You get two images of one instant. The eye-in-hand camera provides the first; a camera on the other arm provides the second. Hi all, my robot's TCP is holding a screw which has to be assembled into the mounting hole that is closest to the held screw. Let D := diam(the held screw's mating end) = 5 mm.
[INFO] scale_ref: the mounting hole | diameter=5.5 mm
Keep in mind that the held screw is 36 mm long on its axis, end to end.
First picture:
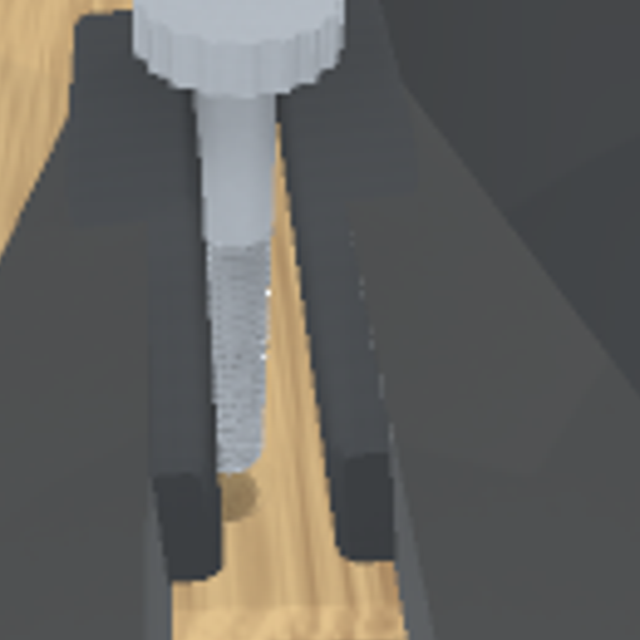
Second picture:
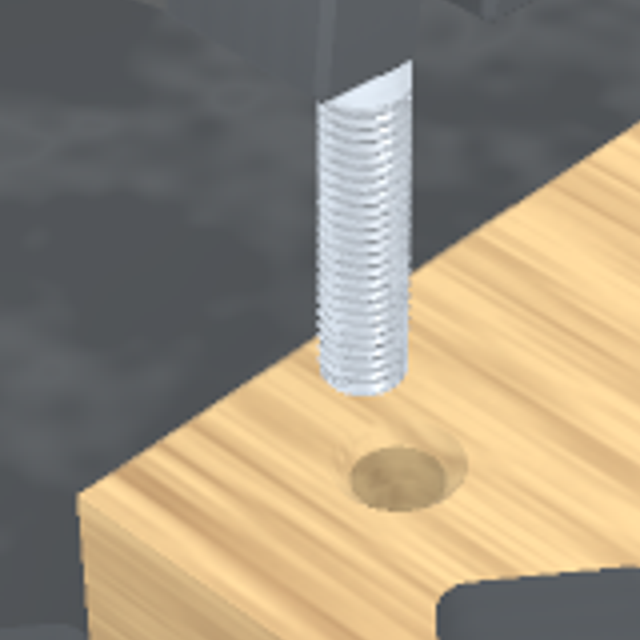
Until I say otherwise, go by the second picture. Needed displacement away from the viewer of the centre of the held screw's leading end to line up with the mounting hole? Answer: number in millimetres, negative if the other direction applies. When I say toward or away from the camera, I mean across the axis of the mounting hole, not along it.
-1.5

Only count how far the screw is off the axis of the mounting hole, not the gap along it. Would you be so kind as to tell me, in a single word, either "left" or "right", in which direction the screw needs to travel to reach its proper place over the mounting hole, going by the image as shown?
right

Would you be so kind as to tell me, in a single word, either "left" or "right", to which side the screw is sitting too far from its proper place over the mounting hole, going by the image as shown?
left
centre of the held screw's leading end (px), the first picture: (227, 448)
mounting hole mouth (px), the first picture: (219, 479)
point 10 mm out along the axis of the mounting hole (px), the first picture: (222, 375)
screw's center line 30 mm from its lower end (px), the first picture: (236, 76)
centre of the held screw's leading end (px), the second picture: (363, 369)
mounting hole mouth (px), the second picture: (398, 464)
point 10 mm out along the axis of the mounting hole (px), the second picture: (400, 326)
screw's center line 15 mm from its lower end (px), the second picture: (364, 147)
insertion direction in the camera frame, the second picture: [0.01, 0.71, 0.71]
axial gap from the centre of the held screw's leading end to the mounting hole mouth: 5.7 mm
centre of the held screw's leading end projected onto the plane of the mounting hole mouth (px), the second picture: (363, 446)
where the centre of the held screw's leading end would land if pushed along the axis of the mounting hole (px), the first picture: (225, 507)

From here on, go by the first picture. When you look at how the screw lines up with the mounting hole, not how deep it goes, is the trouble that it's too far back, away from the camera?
No

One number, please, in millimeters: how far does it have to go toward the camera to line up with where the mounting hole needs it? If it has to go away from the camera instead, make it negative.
-2.4 mm
